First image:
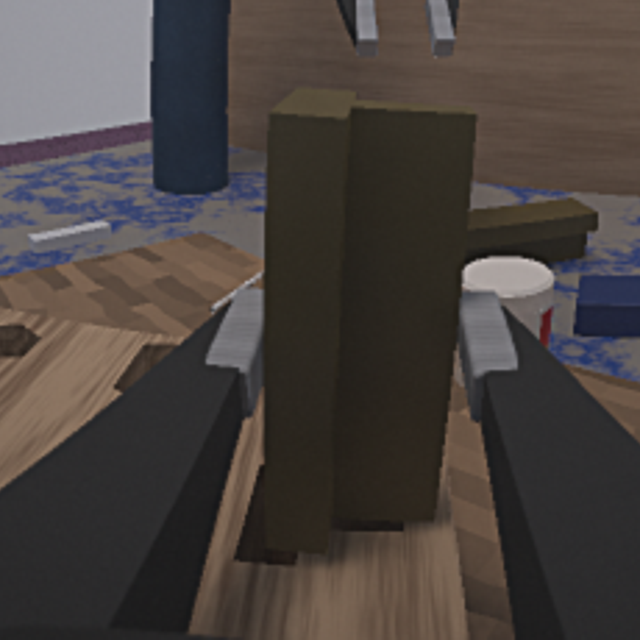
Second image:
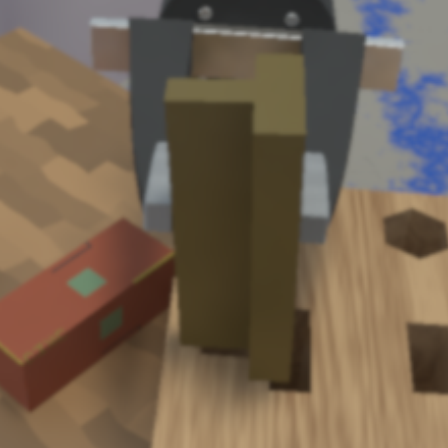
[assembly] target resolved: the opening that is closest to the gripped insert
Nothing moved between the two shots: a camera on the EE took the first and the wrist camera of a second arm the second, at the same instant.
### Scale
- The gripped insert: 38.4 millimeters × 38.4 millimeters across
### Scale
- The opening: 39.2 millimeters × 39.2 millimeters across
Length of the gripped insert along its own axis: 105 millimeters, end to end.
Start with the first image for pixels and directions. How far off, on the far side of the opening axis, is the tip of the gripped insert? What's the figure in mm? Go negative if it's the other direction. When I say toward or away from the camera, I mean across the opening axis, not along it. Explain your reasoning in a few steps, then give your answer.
The first image: tip at [355, 505], opening at [324, 515]
The second image: tip at [235, 336], opening at [256, 345]
Let g be the gap along the axis, d the offset away from the first image's camera, and s the offset to the right in the first image
s ≈ 7.7 mm
In the first image it looks 2.3 mm out along the axis: 0.71 g + 0.7 d - 0.02 s = 2.3
In the second image it looks 2.4 mm out along the axis: 0.65 g - 0.75 d - 0.12 s = 2.4
Solving: g = 4.2 mm, d = -0.8 mm
Final answer: -0.8
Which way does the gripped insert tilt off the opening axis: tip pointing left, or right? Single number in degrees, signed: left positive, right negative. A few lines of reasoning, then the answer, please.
Tip at [355, 505]
50 mm back along its center line: [364, 344]
If it were straight, that would be at [350, 345]
The difference has a component of 14.3 px right
At about 4.59 px/mm, that's 14.3 / 4.59 = 3.1 mm
Its top leans asin(3.1 / 50) = 4° that way, so its tip points left
Final answer: 4
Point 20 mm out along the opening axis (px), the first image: [321, 459]
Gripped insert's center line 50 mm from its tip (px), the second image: [235, 233]
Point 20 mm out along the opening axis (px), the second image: [261, 308]
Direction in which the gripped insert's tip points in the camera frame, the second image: [0.06, 0.73, 0.68]
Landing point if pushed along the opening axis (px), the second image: [234, 344]
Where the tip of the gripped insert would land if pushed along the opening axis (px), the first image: [355, 516]
